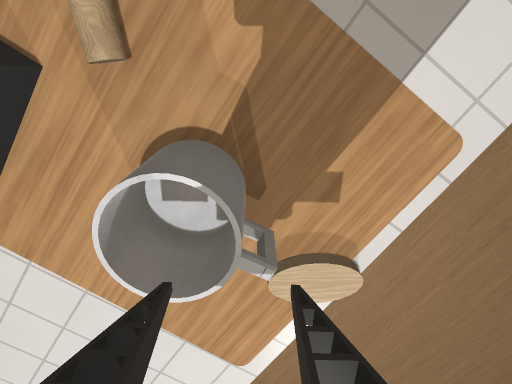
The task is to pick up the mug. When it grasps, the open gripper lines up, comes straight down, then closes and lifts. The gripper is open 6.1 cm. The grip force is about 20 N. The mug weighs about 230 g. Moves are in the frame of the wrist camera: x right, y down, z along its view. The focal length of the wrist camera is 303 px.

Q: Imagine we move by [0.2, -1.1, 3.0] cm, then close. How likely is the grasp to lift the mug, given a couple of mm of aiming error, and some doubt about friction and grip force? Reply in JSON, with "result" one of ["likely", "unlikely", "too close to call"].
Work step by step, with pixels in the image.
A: Open fingertips: [188, 252] and [288, 254]
Their height above the table: 7.6 cm
Way in: clear.
The fingers overlap it by 0.7 cm from their tips.
Width at the pads: 0.5 cm
Once gripped, the pads press on it head-on.
Weight: about 230 g
Center of mass: [193, 211], 3.5 cm horizontally from the middle of where it's gripped
The pads can hold that.
Answer: {"result": "likely"}
